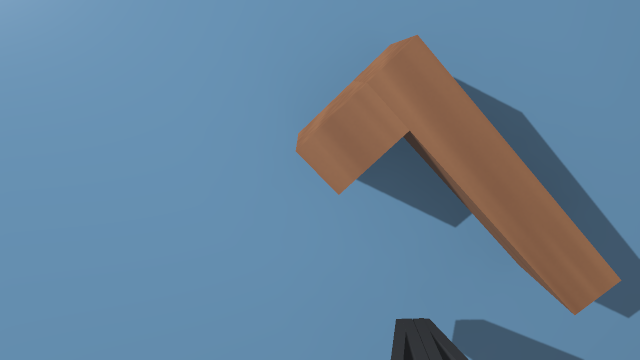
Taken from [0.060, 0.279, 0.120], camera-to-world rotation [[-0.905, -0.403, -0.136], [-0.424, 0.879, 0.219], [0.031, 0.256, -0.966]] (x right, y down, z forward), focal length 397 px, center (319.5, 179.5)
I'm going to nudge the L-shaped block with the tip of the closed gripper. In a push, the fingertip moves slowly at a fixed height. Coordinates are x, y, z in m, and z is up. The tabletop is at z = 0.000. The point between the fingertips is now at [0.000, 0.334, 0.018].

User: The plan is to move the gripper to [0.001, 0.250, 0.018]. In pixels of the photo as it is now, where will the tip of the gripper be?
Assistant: [568, 67]

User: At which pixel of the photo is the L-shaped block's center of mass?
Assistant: [451, 165]

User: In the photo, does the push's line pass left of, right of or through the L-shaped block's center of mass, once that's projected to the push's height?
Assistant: Right of it

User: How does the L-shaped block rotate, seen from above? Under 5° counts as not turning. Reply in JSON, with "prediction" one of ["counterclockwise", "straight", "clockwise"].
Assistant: {"prediction": "counterclockwise"}
